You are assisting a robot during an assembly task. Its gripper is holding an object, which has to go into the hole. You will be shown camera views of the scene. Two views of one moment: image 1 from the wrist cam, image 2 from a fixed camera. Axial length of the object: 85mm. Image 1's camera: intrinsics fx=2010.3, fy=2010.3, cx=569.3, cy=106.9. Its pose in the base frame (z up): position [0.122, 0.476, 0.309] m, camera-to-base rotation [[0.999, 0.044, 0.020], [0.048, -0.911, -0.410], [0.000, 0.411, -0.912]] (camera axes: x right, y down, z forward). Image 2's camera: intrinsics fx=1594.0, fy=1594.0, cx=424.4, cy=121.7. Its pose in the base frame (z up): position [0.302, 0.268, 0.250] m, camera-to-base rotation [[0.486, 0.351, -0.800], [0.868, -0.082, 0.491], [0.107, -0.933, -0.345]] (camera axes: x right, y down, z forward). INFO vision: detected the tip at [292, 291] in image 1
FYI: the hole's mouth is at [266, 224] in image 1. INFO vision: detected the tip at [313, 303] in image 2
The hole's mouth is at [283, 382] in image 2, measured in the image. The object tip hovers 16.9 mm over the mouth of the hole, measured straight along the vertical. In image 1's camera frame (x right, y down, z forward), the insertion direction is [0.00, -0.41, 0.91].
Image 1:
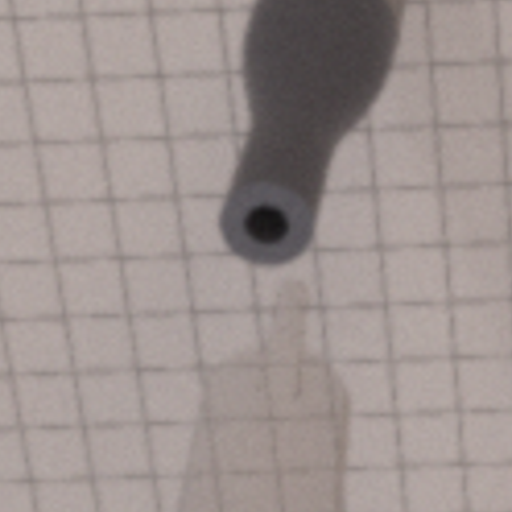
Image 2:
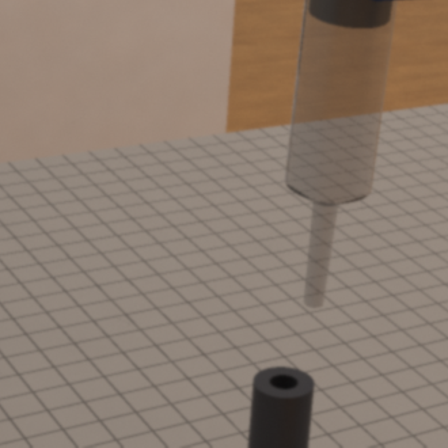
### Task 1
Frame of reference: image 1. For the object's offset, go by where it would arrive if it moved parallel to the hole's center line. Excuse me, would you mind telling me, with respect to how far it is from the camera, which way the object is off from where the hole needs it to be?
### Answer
Too near the camera

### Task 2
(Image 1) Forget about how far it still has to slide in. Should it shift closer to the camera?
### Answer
No

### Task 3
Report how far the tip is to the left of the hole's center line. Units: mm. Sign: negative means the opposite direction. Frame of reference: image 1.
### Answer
-4.4

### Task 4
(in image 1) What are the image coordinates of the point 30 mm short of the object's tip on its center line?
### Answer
[267, 463]

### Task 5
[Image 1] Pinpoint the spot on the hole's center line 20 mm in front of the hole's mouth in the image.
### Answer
[238, 319]

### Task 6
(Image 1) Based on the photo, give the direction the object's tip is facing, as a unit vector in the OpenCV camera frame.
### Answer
[-0.05, -0.41, 0.91]

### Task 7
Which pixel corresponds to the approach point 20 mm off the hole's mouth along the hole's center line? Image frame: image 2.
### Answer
[293, 273]

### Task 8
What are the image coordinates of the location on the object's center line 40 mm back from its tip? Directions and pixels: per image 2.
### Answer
[342, 72]

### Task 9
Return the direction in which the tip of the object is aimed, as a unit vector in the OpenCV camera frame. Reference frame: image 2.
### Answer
[-0.14, 0.91, 0.38]

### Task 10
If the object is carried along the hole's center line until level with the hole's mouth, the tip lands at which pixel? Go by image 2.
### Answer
[304, 394]

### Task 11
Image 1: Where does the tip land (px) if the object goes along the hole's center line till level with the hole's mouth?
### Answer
[312, 213]
